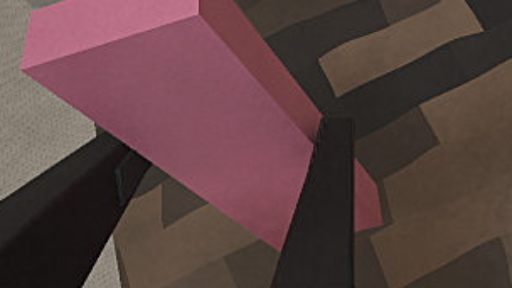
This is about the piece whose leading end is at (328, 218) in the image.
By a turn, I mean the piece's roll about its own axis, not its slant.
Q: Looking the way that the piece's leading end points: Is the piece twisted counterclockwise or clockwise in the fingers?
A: Counterclockwise
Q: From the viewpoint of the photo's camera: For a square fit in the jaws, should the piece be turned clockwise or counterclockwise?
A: Clockwise
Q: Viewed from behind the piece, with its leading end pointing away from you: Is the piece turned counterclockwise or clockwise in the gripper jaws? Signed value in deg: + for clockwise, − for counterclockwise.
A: -10
